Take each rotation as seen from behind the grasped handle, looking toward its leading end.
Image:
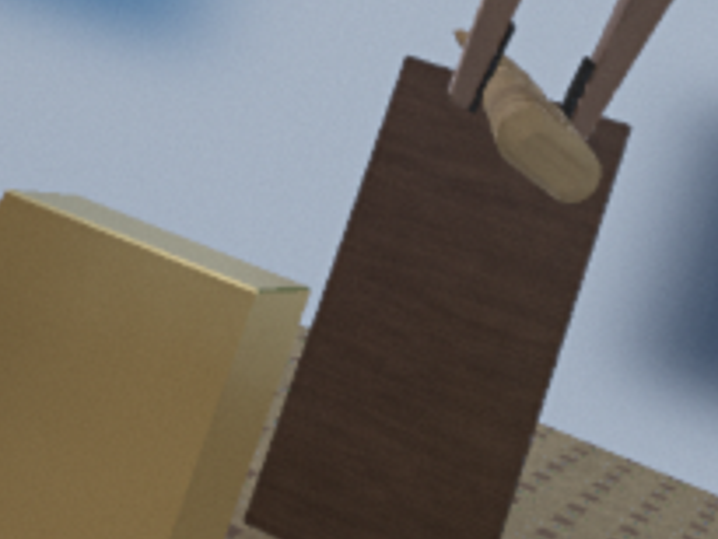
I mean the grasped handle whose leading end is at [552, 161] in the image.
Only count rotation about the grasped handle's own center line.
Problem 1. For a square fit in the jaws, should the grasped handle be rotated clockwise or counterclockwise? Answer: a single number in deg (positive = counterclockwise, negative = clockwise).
-13.8
